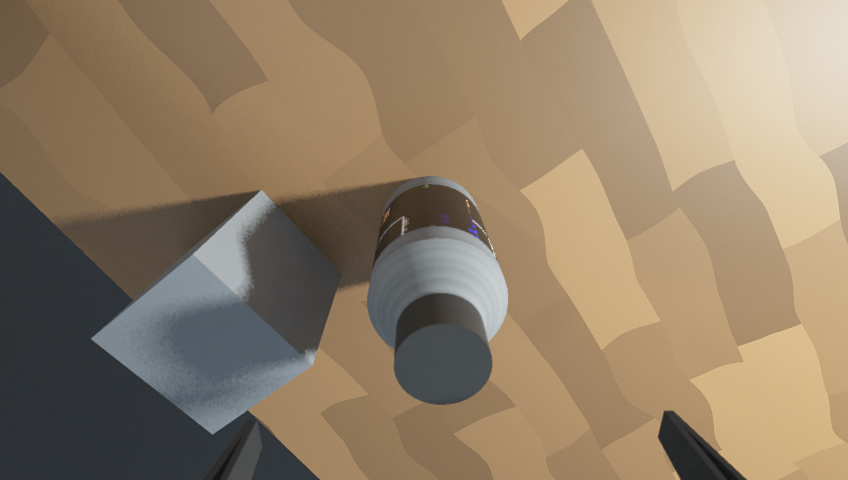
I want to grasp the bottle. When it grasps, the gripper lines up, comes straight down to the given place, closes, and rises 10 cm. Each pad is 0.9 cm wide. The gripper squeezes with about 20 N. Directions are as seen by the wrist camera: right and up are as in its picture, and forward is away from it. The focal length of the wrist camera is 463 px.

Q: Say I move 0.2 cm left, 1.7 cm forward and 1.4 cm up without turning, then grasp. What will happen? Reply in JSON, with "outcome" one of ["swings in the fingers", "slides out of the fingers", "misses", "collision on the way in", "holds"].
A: {"outcome": "holds"}
